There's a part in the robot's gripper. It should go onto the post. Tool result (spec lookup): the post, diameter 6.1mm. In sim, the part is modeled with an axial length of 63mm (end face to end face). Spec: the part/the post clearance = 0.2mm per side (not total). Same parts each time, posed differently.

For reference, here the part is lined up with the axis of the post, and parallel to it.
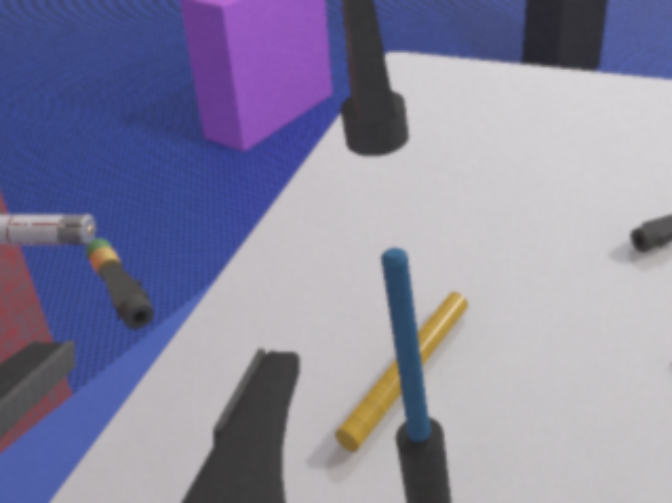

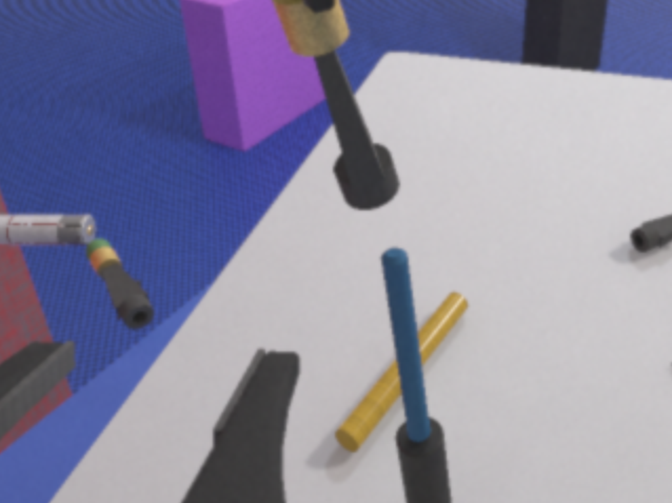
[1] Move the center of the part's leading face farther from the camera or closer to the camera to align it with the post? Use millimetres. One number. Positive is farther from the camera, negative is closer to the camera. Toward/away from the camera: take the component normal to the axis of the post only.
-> -7

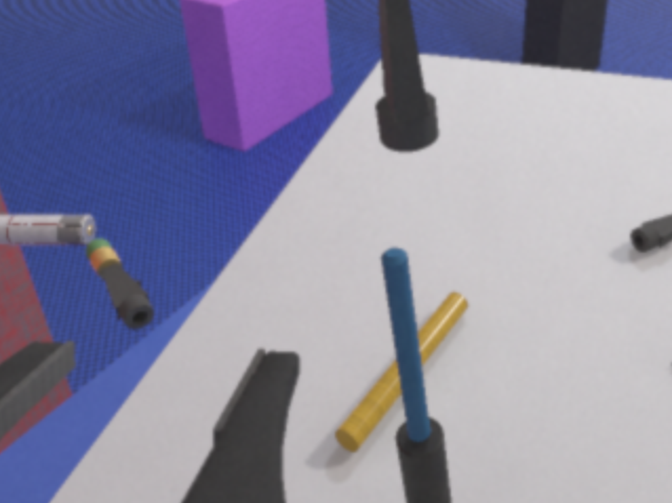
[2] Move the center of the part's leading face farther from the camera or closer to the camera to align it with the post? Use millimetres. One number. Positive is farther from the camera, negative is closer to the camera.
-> -8

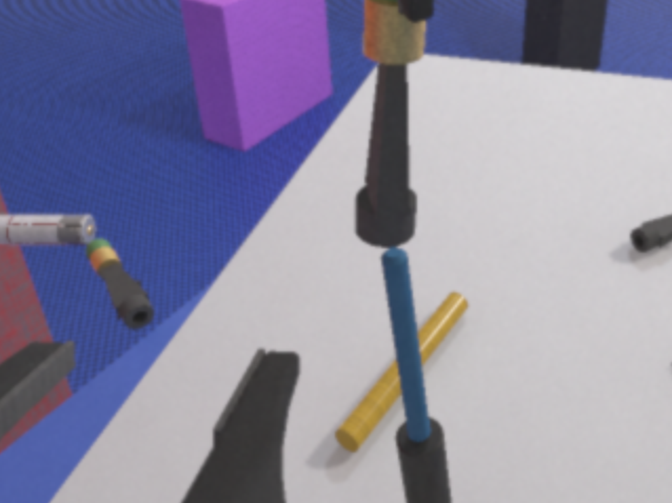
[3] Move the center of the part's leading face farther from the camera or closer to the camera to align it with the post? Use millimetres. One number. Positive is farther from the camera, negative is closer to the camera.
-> +3

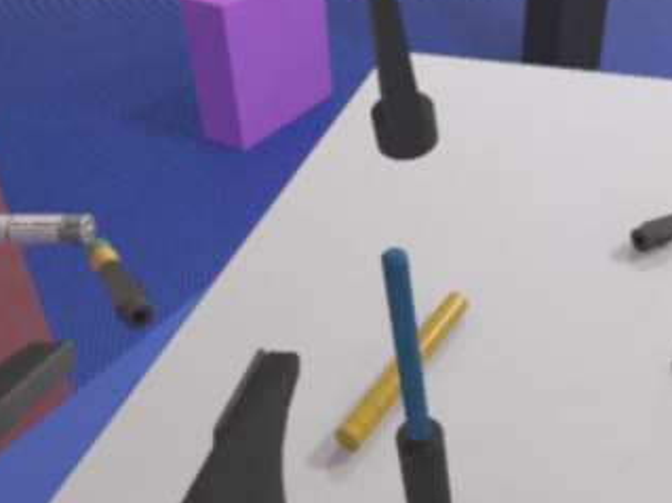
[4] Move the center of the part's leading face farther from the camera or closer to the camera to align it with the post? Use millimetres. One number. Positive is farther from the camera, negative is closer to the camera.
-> -2

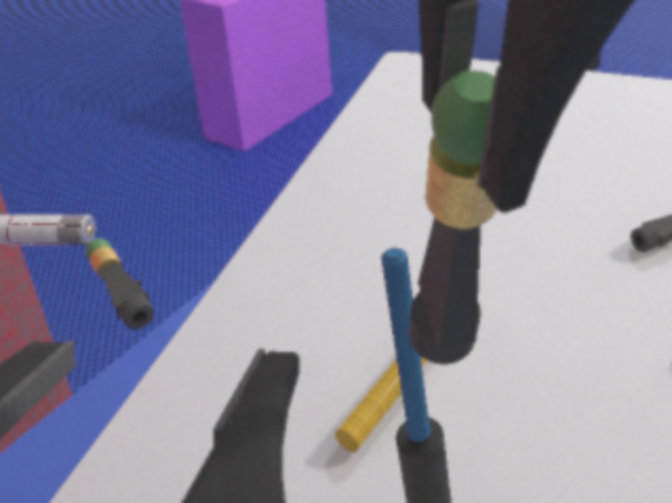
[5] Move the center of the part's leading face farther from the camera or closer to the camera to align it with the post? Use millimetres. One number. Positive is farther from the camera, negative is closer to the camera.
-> +28

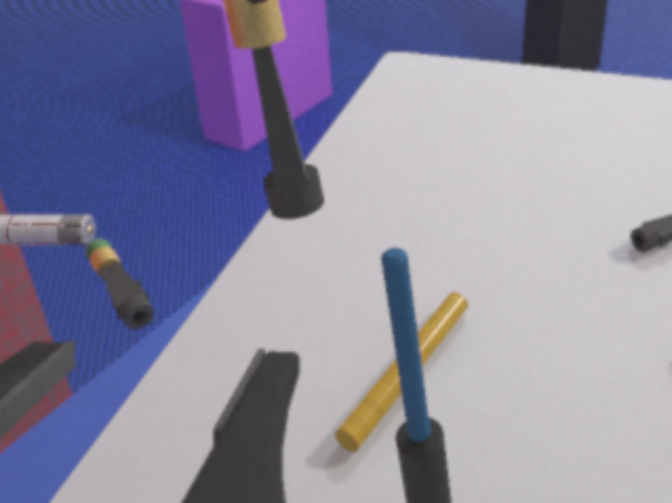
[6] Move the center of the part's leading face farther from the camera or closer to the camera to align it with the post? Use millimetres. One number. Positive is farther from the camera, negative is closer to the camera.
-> -18
